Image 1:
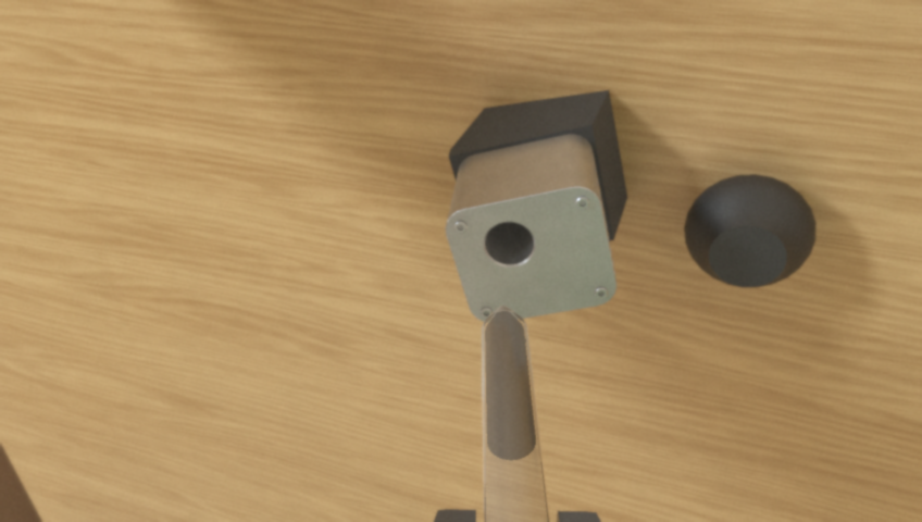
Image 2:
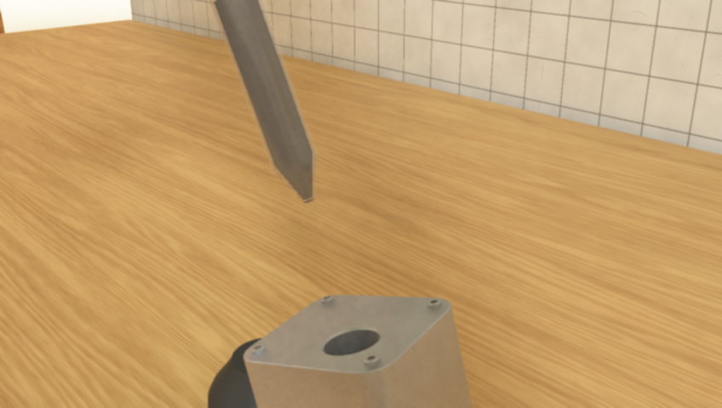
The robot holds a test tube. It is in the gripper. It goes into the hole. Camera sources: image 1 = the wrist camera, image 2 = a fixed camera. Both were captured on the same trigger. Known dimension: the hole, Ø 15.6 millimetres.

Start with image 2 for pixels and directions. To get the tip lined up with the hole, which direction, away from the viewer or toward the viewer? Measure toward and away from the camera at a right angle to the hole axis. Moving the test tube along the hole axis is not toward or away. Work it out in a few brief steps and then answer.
Image 2: tip at [309, 200], hole at [351, 340]
Image 1: tip at [503, 310], hole at [509, 244]
Let g be the gap along the axis, d the offset away from image 2's camera, and s the offset to the right in image 2
s ≈ -1.8 mm
In image 2 it looks 36.5 mm out along the axis: 0.92 g + 0.4 d = 36.5
In image 1 it looks -0.4 mm across the axis (right is positive): 0.84 d - 0.54 s = -0.4
Solving: g = 40.4 mm, d = -1.6 mm
Answer: away
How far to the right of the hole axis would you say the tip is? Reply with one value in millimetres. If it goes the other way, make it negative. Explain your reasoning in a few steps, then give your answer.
Tip at [309, 200], hole at [351, 340]
Gap along the axis ≈ 40.6 mm
Pushed straight in, it lands at [344, 345]
Its miss has a component of 6.9 px to the left
Scale that way ≈ 3.74 px/mm
Offset = 6.9 / 3.74 = 1.8 mm
Answer: -1.8
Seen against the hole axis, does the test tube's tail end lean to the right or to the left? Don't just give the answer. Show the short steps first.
Tip at [309, 200]
30 mm back along its center line: [267, 88]
If it were straight, that would be at [280, 84]
The difference has a component of 12.7 px to the left
At about 4.1 px/mm, that's 12.7 / 4.1 = 3.1 mm
Its tail end leans asin(3.1 / 30) = 6° that way, so its tip points to the right
Answer: left
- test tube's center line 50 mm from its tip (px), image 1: [510, 431]
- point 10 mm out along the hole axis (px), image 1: [508, 260]
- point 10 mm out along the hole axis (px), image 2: [342, 306]
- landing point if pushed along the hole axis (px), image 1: [508, 237]
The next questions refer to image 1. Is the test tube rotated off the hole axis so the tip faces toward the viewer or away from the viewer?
away
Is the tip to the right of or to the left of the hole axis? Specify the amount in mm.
left, 0.5 mm
